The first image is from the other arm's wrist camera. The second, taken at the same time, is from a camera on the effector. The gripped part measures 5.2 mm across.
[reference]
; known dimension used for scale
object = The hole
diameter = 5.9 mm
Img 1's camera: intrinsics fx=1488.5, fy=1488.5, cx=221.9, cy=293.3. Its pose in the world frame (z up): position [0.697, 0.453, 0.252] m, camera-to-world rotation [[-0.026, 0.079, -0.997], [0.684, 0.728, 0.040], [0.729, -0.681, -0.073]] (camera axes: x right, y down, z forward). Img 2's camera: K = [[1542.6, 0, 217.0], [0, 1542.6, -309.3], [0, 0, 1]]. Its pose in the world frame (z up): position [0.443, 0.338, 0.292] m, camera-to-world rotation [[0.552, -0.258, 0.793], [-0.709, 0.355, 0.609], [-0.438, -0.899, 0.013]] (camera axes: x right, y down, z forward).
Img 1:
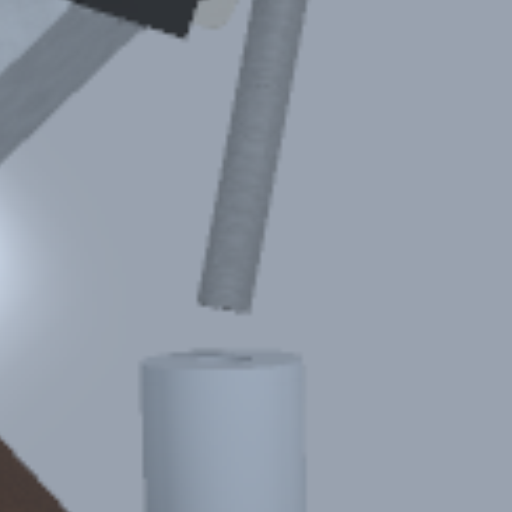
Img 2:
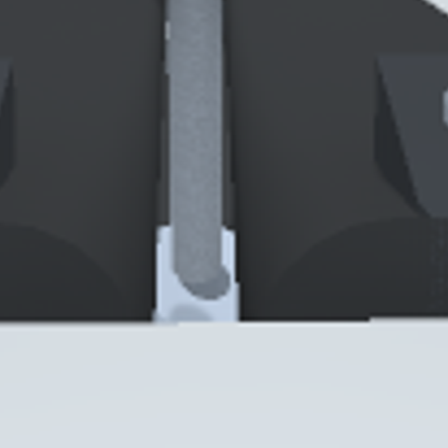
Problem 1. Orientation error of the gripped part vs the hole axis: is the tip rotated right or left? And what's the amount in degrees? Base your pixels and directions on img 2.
13.5° right
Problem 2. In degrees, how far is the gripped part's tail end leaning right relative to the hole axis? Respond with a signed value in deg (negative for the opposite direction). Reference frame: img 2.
-13.5
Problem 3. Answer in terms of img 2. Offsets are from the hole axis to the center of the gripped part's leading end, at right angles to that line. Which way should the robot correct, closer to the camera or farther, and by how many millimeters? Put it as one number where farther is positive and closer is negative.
+3 mm
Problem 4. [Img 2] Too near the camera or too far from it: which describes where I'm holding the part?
Too near the camera.
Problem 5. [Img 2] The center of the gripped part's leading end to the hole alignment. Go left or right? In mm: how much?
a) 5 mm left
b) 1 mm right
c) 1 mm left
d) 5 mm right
b
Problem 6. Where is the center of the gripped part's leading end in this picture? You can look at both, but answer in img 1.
x=223, y=308
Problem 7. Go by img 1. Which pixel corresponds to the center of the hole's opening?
x=221, y=359
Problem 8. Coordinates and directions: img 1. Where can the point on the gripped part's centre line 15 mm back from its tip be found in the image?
x=251, y=155
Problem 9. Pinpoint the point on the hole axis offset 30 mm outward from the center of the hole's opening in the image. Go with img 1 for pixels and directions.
x=212, y=36
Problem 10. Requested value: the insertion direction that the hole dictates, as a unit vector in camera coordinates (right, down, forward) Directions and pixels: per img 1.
[0.03, 1.00, 0.08]
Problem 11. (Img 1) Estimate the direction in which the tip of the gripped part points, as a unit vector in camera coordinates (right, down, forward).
[-0.18, 0.98, -0.04]
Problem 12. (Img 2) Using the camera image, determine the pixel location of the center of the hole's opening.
x=204, y=277
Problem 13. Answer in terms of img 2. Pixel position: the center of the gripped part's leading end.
x=196, y=264
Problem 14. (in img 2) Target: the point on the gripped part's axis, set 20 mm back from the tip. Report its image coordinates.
x=195, y=116
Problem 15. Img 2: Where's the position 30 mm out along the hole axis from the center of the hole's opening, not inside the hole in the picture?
x=275, y=68
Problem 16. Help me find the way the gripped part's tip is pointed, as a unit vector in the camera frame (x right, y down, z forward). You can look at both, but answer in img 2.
[0.00, 0.90, 0.44]
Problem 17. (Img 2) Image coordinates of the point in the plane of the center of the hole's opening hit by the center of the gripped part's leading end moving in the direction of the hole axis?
x=186, y=293
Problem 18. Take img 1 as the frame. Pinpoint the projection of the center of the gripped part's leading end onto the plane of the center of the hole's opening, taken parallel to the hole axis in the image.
x=224, y=355
